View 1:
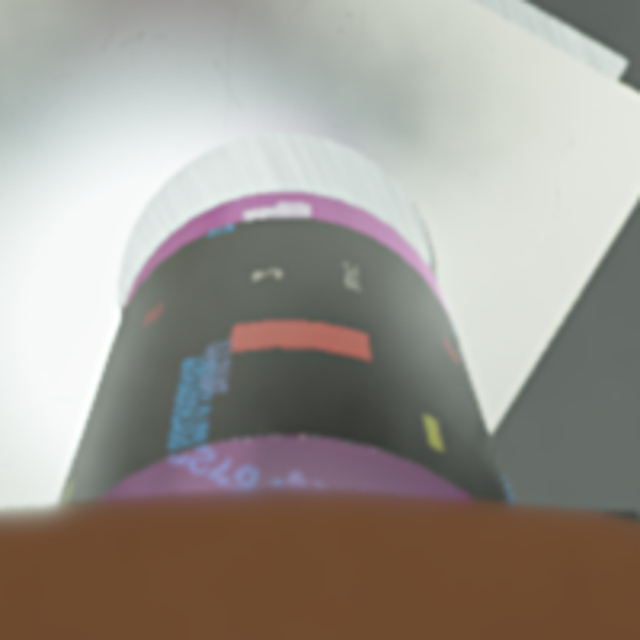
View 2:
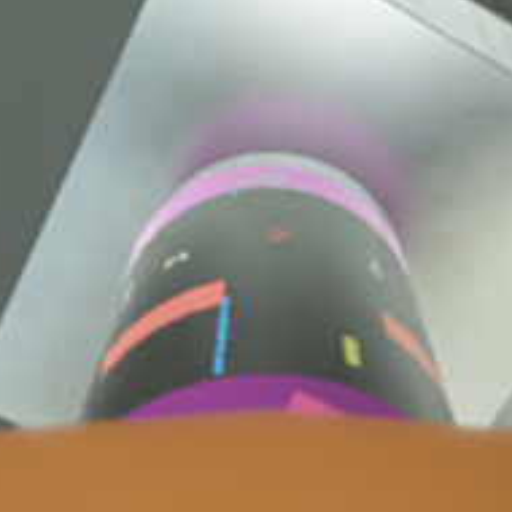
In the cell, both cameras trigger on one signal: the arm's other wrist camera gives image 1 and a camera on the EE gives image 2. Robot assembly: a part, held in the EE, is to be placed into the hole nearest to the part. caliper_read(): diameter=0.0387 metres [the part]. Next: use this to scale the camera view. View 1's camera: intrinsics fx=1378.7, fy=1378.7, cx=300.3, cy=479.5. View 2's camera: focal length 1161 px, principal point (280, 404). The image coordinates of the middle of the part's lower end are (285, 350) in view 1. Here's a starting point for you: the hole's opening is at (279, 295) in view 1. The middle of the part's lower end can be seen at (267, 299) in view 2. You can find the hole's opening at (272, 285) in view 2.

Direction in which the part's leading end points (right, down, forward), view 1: [-0.01, -0.44, 0.90]
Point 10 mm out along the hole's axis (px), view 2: (267, 310)
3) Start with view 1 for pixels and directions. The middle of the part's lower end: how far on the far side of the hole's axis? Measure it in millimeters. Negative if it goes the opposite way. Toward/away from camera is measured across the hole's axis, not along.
2
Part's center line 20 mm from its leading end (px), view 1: (285, 419)
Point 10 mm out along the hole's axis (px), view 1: (285, 322)
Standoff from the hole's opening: 13 mm
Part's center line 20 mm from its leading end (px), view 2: (267, 357)
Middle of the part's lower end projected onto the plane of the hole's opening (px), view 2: (274, 269)
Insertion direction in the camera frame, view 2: [0.07, -0.44, 0.90]
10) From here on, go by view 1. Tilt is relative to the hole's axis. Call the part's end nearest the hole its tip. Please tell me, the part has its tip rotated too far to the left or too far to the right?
Too far to the right.
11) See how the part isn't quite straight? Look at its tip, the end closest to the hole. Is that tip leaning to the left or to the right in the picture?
Right
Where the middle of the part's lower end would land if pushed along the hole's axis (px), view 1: (276, 315)
